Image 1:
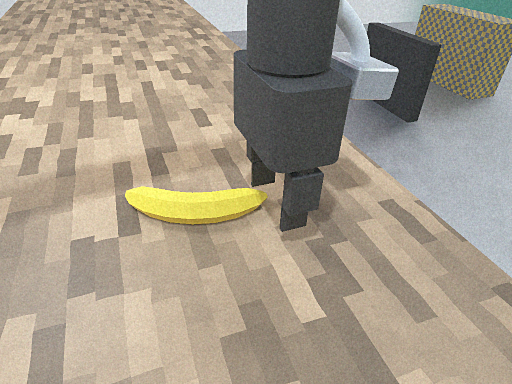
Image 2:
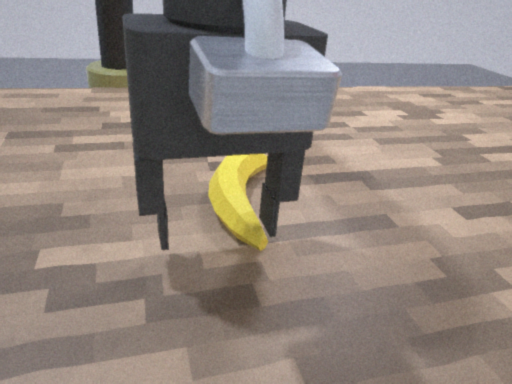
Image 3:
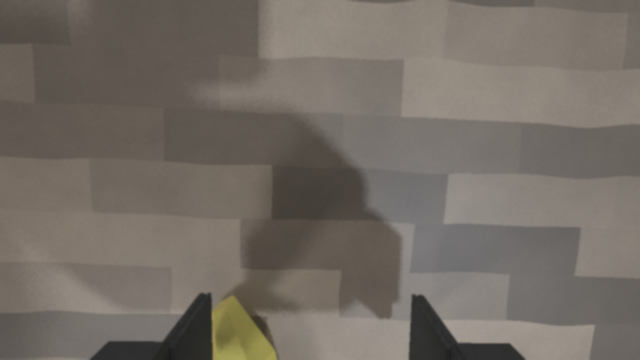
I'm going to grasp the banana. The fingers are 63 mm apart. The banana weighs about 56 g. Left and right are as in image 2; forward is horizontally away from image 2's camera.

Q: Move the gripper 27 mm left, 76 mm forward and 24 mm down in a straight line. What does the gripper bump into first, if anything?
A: The banana
